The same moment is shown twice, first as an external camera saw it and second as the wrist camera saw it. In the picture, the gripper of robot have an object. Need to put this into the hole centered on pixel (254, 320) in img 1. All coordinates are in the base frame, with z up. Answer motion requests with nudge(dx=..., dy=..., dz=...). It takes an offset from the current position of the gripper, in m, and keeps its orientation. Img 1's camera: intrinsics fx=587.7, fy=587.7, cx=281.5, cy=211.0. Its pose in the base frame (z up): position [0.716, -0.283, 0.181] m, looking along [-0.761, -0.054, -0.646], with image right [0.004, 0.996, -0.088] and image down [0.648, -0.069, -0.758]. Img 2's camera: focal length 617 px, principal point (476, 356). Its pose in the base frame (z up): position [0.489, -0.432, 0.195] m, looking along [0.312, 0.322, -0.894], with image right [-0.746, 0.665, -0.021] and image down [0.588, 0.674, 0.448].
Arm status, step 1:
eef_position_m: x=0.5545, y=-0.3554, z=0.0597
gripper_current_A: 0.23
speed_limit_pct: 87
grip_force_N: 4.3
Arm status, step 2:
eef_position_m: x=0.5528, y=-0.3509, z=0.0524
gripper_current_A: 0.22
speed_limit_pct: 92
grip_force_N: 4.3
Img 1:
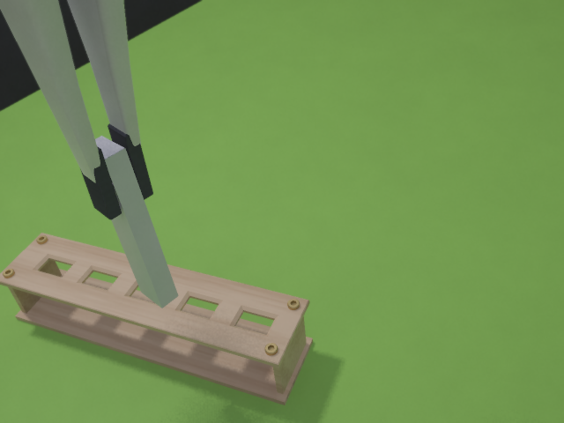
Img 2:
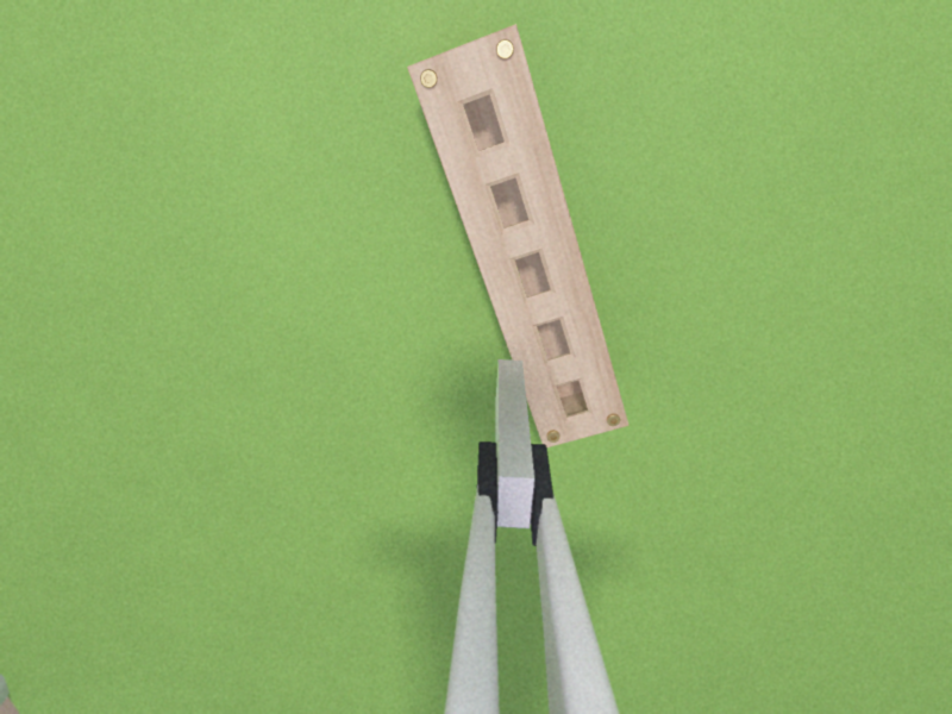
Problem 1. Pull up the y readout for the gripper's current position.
-0.3509

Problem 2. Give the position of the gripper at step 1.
x=0.5545, y=-0.3554, z=0.0597

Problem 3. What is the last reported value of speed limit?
92%

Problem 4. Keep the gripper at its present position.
nudge(dx=0.0000, dy=0.0000, dz=0.0000)
